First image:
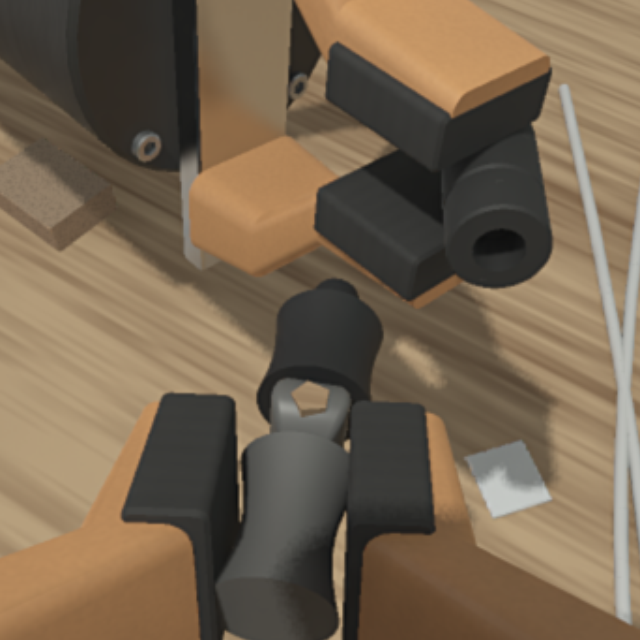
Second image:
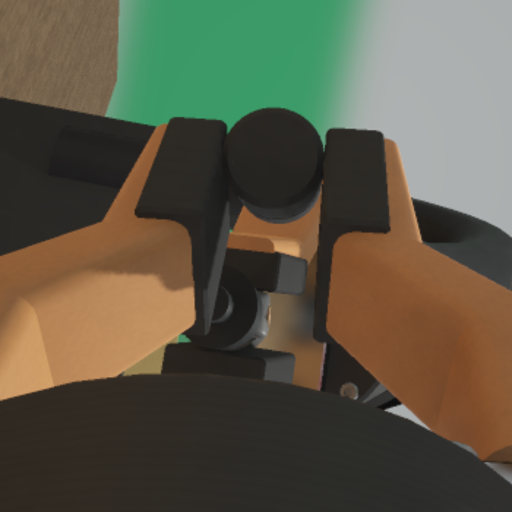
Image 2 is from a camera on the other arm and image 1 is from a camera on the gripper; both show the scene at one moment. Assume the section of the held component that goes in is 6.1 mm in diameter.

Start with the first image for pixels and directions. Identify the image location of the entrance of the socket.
[499, 250]
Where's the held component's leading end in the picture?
[336, 295]
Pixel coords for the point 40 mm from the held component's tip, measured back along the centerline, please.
[286, 541]
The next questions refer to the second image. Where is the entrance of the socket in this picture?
[279, 182]
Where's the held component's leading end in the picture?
[210, 302]
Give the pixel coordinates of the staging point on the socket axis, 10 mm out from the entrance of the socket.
[281, 190]
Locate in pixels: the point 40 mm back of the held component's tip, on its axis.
[235, 317]
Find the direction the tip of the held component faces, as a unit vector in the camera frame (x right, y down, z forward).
[0.03, -0.27, -0.96]
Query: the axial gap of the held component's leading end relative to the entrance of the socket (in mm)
1 mm
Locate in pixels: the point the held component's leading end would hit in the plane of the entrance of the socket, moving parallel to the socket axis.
[210, 302]
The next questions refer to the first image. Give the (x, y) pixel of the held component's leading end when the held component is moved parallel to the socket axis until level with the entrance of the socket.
[337, 291]
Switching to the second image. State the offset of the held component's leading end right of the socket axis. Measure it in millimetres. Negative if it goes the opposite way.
-11
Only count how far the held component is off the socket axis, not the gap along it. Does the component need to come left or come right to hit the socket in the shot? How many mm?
Right, 11 mm
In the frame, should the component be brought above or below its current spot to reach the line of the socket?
Above
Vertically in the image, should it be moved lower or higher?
Higher
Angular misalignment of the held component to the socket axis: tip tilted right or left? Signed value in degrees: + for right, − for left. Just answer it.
0
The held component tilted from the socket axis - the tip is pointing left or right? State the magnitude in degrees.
0°
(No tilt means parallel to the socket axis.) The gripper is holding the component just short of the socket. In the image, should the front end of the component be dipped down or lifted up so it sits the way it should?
down
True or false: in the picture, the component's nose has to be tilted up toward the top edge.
False
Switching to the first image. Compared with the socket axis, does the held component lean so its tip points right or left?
right
